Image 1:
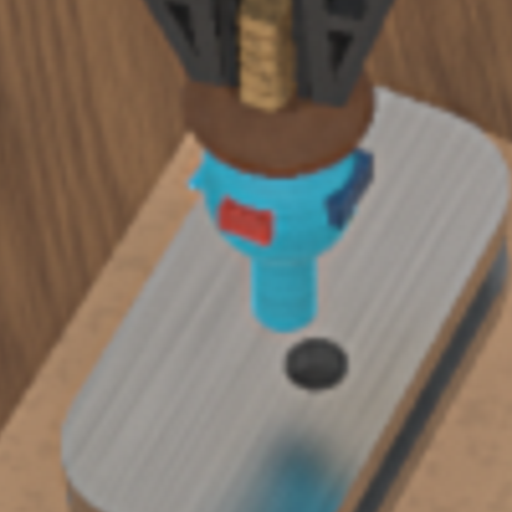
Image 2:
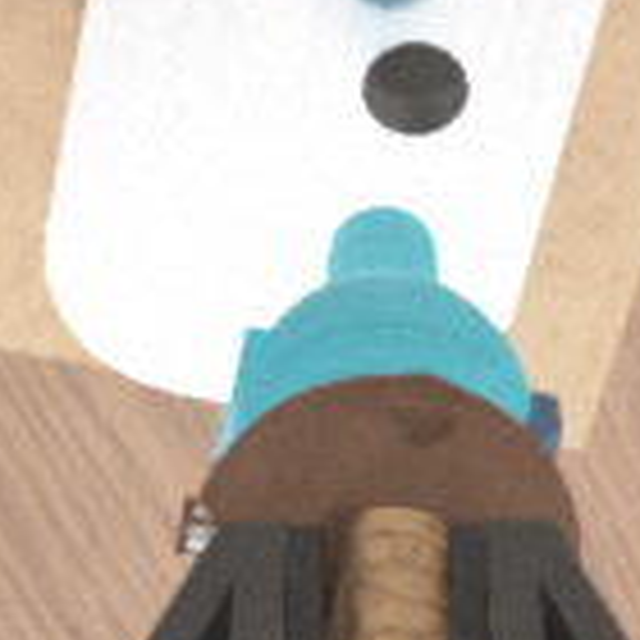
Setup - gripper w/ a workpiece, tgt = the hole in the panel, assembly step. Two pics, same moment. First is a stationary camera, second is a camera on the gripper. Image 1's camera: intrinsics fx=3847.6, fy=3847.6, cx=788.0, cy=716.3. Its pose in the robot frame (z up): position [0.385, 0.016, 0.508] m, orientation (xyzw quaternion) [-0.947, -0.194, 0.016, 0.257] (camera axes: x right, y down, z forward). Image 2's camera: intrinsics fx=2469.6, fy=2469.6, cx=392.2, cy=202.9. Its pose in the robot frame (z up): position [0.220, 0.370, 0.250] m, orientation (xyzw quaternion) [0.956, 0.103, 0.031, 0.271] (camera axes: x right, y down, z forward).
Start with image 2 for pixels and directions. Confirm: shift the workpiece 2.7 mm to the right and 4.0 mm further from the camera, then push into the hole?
Not yet. That move goes the wrong way. Swing the workpiece's back end 5.3° further from the camera, pivoting on its tip. Shift the workpiece 2.7 mm to the right and 4.0 mm nearer to the camera. Then push it straight in.

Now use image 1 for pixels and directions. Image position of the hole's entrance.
(316, 364)

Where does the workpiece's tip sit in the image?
(284, 309)

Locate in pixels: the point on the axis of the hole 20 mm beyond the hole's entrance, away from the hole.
(310, 276)

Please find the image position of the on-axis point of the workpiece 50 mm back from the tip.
(277, 34)

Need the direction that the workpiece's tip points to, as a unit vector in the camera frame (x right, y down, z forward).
[-0.09, 0.57, 0.82]

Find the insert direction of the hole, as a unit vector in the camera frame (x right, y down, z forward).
[-0.07, 0.49, 0.87]

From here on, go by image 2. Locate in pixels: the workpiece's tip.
(382, 251)

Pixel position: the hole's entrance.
(415, 90)

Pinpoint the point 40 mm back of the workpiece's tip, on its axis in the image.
(385, 562)

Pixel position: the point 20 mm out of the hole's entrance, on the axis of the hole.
(418, 224)

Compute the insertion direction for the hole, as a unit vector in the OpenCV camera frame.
[0.00, -0.53, 0.85]

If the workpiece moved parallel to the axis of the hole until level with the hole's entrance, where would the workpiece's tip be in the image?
(382, 134)

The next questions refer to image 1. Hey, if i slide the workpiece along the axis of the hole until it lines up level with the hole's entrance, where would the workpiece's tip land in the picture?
(290, 385)

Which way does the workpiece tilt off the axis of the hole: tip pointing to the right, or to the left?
Left

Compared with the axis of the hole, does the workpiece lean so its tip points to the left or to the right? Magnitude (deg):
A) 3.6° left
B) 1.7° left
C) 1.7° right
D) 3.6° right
B
